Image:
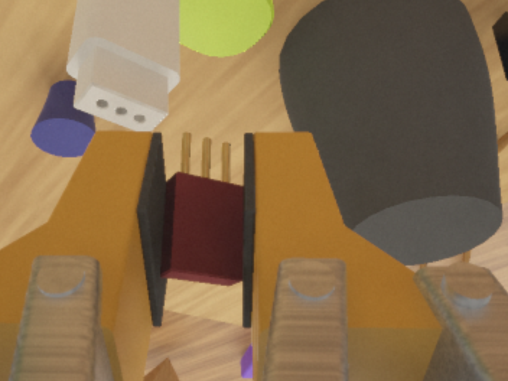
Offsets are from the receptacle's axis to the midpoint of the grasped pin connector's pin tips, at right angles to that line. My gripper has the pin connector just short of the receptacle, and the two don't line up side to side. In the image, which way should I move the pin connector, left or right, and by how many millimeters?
Left, 14.0 mm

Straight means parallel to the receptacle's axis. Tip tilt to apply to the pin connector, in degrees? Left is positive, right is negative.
+2.6°

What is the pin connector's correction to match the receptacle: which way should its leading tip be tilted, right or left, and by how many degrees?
Left, 2.6 degrees

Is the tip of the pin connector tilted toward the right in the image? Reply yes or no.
yes

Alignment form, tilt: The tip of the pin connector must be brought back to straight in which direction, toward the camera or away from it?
The tip must be brought back 9.7° away from the camera.

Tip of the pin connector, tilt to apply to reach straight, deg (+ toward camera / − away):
-9.7°

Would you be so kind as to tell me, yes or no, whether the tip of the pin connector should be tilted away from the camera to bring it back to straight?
Yes

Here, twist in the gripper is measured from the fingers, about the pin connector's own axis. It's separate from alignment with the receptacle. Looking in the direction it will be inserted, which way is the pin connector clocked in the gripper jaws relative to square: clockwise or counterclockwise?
Clockwise

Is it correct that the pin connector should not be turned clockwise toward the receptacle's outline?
No

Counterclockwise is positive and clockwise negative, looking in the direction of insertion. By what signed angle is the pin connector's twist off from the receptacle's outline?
+9.0°

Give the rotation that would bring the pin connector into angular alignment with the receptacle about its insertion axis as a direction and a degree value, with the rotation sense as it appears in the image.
clockwise 9.0 deg

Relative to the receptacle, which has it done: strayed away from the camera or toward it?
toward

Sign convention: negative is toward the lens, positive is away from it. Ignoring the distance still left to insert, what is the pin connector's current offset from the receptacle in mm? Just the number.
-2.6
